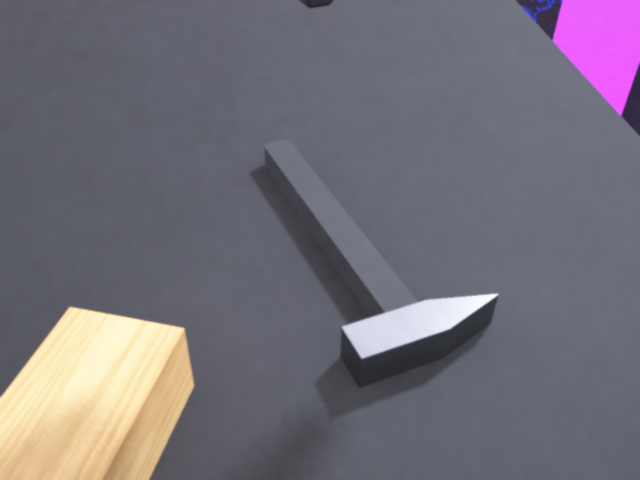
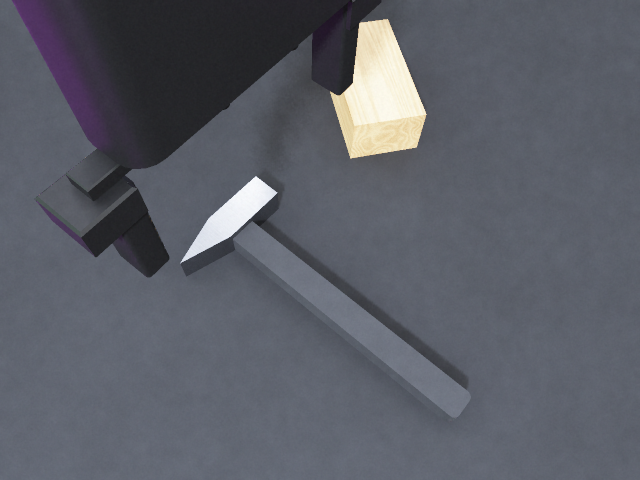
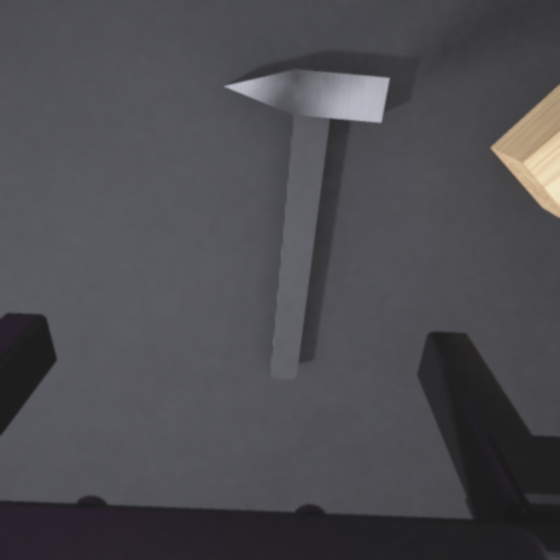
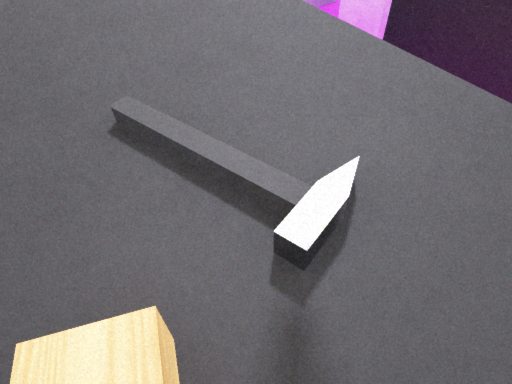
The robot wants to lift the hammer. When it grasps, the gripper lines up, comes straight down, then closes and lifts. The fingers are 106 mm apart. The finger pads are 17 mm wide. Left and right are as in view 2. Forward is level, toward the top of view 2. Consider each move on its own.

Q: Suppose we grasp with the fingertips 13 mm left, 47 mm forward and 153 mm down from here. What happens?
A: It's held firmly, and lifts cleanly.

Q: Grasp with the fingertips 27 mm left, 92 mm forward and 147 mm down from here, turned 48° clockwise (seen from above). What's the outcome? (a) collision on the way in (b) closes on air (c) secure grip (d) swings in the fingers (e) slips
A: e

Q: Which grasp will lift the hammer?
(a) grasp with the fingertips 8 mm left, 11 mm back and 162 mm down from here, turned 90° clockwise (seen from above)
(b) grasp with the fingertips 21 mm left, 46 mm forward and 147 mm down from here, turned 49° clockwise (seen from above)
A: (b)

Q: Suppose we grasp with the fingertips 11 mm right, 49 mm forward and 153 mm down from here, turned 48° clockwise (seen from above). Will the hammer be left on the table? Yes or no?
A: Yes

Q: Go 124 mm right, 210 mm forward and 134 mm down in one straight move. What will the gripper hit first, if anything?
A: The block

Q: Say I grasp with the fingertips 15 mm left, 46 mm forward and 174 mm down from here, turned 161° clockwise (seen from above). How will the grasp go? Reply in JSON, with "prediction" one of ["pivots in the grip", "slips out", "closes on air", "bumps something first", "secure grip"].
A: {"prediction": "bumps something first"}

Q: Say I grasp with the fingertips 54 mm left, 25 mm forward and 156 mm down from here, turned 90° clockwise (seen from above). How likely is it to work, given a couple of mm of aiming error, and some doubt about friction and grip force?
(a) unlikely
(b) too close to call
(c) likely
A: c
